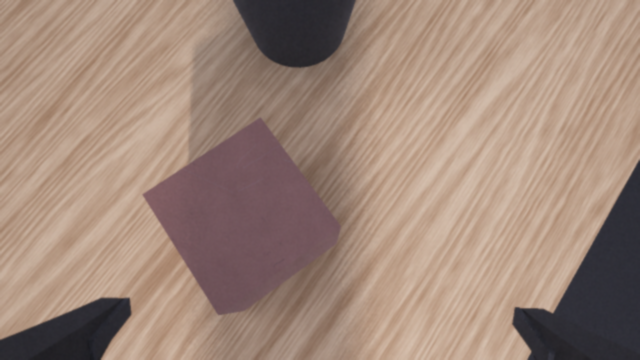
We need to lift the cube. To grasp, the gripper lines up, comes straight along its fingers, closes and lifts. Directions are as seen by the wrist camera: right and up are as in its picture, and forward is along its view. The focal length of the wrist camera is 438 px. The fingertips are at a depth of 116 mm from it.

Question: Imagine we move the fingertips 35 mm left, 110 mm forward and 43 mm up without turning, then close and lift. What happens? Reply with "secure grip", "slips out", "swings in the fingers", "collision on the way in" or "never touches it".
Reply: secure grip
